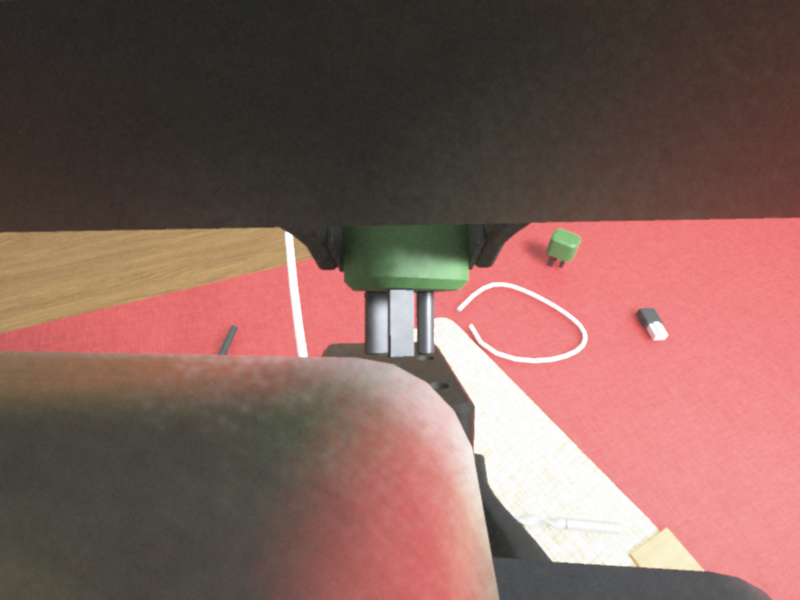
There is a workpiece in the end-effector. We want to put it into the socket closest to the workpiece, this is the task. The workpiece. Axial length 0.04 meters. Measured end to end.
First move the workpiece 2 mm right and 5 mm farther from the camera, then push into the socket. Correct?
Not yet. That move goes the wrong way. Tilt the workpiece's tail end 11° closer to the camera, pivoting on its leading end. Turn it 26° clockwise, as seen from its tail end. Move the workpiece 2 mm right and 5 mm closer to the camera. Then slide it straight in.
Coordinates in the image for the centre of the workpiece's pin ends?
(406, 355)
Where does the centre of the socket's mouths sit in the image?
(414, 386)
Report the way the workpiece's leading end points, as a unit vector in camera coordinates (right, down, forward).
[0.00, 1.00, -0.02]
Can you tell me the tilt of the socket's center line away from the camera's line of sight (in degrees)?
71
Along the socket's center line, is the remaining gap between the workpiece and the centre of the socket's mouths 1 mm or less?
No
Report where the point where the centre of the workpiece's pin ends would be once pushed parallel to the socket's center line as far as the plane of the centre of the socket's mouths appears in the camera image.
(406, 379)
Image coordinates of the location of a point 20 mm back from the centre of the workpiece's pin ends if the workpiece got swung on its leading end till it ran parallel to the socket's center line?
(405, 276)
